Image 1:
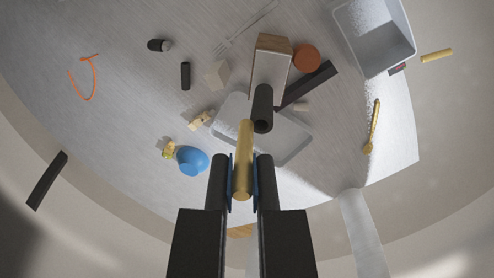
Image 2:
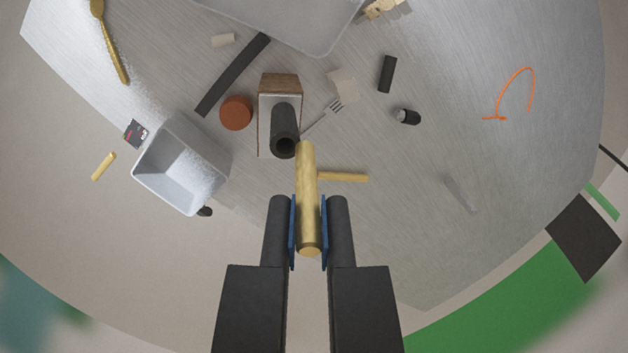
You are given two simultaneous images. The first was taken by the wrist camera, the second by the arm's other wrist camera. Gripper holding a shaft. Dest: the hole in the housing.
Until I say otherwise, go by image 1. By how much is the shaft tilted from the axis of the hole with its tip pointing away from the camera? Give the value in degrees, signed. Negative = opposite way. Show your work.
Tip at (246,123)
50 mm back along its center line: (243,157)
If it were straight, that would be at (239,162)
The difference has a component of 5.6 px nearer to the camera
At about 0.84 px/mm, that's 5.6 / 0.84 = 6.7 mm
Its back end leans asin(6.7 / 50) = 8° that way, so its tip points further from the camera
Final answer: +8
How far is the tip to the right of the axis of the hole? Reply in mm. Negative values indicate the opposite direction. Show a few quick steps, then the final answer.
Tip at (246,123), hole at (261,125)
Gap along the axis ≈ 1.1 mm
Pushed straight in, it lands at (246,123)
Its miss has a component of 14.7 px to the left
Scale that way ≈ 1.02 px/mm
Offset = 14.7 / 1.02 = 14.4 mm
Final answer: -14.4
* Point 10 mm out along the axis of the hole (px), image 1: (260,131)
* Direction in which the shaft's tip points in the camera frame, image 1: [0.03, -0.57, 0.82]
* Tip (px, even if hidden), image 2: (304,146)
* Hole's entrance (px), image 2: (285,146)
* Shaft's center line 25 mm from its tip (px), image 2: (305,168)
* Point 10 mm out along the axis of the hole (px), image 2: (285,152)
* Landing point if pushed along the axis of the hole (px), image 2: (304,146)
